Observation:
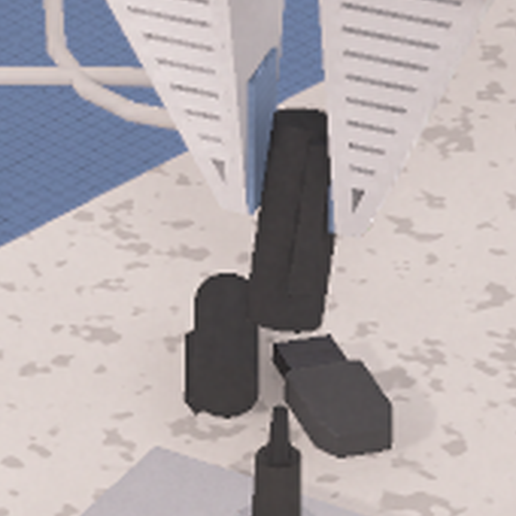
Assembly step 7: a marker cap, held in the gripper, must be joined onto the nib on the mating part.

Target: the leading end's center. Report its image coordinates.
[282, 319]

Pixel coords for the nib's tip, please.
[280, 409]

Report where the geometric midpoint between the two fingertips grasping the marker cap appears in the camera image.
[303, 205]

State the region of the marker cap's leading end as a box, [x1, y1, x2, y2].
[243, 305, 321, 333]

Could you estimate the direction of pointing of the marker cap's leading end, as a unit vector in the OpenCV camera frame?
[-0.14, 0.94, 0.32]

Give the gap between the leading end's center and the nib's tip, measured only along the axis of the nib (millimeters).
14.5

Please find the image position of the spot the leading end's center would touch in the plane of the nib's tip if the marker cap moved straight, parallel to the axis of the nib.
[279, 396]

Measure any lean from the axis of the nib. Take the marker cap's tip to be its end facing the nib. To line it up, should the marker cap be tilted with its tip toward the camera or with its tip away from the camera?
Tilt it 13° with its tip away from the camera.

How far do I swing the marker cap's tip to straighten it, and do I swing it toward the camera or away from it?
13°, away from the camera

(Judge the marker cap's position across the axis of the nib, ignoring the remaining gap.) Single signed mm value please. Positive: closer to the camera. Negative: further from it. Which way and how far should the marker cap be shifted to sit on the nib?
3.8

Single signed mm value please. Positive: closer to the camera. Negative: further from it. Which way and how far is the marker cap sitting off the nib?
-3.8

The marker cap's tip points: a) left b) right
a

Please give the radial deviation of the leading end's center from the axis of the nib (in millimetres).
3.8
